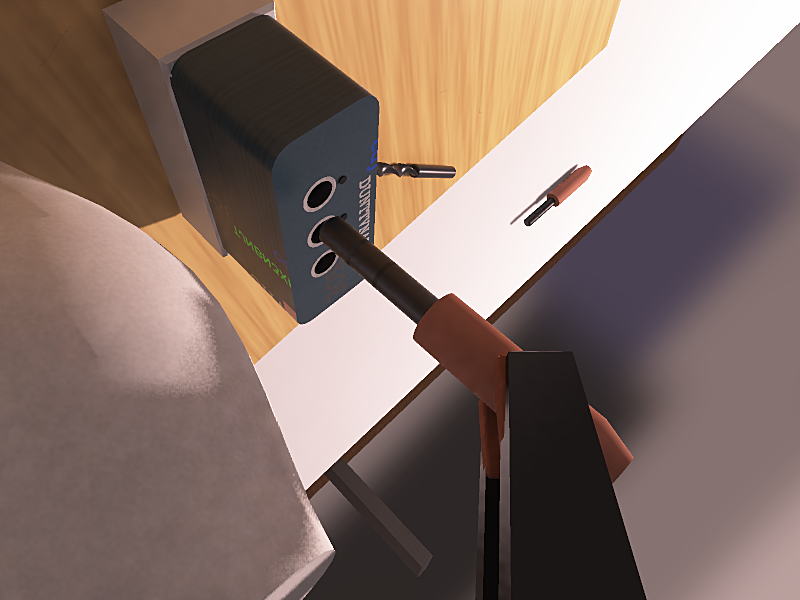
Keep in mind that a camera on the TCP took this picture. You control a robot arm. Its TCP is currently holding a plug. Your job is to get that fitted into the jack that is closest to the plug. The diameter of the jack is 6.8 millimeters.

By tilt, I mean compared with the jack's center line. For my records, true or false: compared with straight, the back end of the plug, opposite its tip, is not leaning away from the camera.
True
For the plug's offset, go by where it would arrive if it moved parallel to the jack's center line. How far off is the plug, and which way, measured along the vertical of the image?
3.8 mm toward the bottom
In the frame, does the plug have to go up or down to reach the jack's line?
It has to go up in the frame.
